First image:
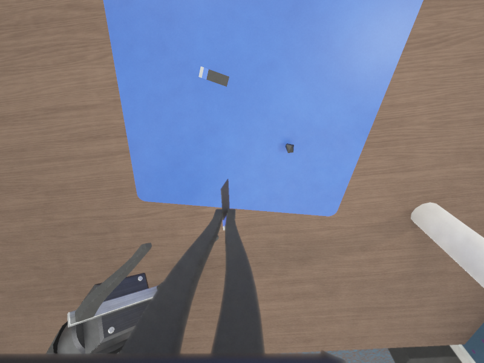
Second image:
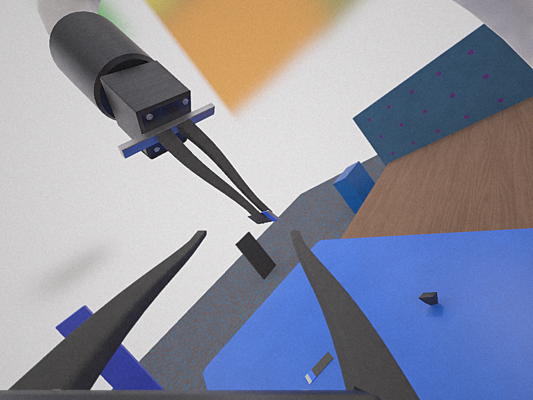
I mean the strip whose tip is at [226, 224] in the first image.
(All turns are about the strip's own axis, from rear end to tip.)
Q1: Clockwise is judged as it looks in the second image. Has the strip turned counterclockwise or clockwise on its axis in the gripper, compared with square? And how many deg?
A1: Counterclockwise, 18°
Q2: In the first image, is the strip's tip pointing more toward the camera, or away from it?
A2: Away
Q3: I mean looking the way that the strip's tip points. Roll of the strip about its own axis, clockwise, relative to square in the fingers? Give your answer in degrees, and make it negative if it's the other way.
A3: +18
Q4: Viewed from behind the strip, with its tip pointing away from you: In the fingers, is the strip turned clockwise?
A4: Yes
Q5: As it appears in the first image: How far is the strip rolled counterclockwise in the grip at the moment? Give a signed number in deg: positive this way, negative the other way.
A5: -18
